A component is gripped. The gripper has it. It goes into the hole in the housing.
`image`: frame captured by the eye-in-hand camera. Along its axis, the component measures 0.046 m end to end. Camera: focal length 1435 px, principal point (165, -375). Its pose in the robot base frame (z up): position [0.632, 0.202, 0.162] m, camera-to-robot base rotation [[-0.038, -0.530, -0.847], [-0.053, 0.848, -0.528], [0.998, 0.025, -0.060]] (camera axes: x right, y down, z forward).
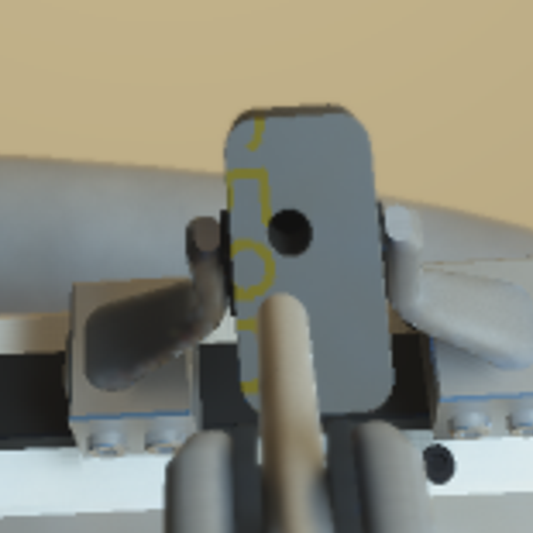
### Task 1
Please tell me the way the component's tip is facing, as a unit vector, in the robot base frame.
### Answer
[-0.89, -0.45, -0.01]
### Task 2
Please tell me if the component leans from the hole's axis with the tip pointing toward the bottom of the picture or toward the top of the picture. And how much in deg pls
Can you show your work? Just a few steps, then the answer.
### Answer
Tip at (281, 317)
30 mm back along its center line: (296, 504)
If it were straight, that would be at (285, 408)
The difference has a component of 98.0 px toward the bottom of the picture
At about 17.68 px/mm, that's 98.0 / 17.68 = 5.5 mm
Its back end leans asin(5.5 / 30) = 11° that way, so its tip points toward the top of the picture
Answer: 11° up
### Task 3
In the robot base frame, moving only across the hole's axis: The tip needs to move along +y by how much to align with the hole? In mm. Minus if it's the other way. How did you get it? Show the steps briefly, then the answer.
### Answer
Move right ≈ 1.2 mm, along [0.03, -0.03, 1.00]
Move toward the bottom of the picture ≈ -1.3 mm, along [-0.28, 0.96, 0.04]
y: 1.2 × -0.03 + -1.3 × 0.96 = -1.3 mm
Answer: -1.3
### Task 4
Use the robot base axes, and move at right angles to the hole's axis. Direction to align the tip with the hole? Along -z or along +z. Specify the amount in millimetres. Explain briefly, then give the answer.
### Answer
Move right ≈ 1.2 mm, along [0.03, -0.03, 1.00]
Move toward the bottom of the picture ≈ -1.3 mm, along [-0.28, 0.96, 0.04]
z: 1.2 × 1.0 + -1.3 × 0.04 = 1.1 mm
Answer: 1.1 mm +z
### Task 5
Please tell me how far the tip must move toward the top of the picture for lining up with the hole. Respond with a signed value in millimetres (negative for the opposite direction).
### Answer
1.3
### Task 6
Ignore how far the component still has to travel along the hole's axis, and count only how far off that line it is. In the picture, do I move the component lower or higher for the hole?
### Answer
Move it higher in the picture.
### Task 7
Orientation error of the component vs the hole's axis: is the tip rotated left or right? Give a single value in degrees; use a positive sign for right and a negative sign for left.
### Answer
-1
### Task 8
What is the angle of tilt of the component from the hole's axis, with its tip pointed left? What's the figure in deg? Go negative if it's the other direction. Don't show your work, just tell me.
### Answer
1
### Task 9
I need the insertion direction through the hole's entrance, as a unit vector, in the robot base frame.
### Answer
[-0.96, -0.28, 0.02]
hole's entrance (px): (289, 233)
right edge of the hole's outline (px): (311, 233)
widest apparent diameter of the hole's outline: 48 px
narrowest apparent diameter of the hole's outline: 44 px
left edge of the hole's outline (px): (267, 232)
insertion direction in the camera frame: [0.07, 0.27, 0.96]
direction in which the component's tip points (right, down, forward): [0.05, 0.09, 0.99]
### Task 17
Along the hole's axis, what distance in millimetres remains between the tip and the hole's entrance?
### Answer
Hard to tell from nearly end-on: roughly 34 to 53 mm. A side view would settle it.
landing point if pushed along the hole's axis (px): (278, 245)
